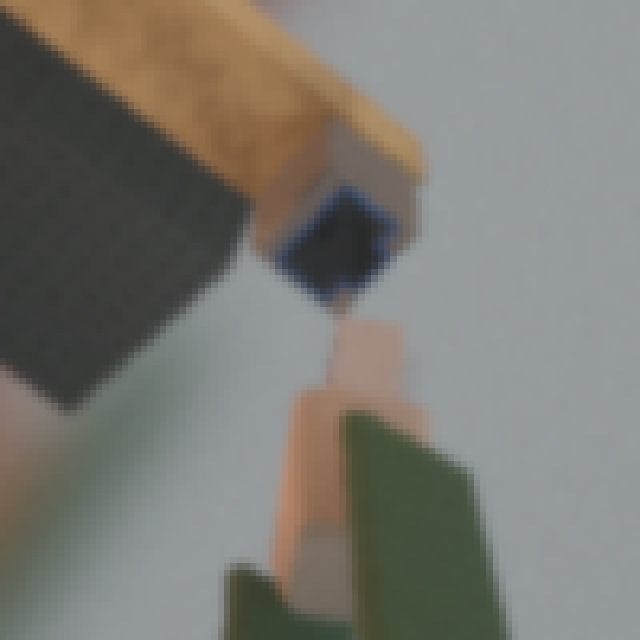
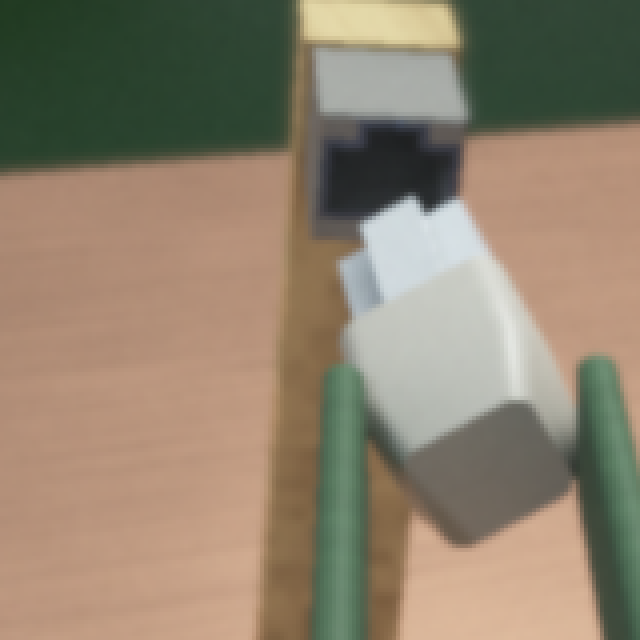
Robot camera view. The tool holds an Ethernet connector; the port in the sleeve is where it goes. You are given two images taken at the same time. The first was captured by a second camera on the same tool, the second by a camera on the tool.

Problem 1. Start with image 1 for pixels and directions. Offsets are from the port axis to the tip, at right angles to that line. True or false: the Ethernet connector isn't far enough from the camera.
False

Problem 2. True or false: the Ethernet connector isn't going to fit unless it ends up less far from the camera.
True

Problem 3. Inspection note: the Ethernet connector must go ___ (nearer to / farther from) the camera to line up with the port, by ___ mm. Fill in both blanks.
Nearer to, 2.8 mm

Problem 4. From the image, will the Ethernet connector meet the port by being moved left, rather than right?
Yes

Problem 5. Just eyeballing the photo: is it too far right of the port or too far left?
It's too far right.

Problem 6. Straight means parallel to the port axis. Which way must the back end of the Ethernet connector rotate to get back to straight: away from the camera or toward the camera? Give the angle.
Toward the camera, 3°

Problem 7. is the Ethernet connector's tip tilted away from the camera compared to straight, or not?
no

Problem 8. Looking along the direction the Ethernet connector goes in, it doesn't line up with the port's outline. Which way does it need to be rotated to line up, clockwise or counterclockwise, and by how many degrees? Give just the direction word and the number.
clockwise 32

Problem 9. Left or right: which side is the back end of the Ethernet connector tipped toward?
Left
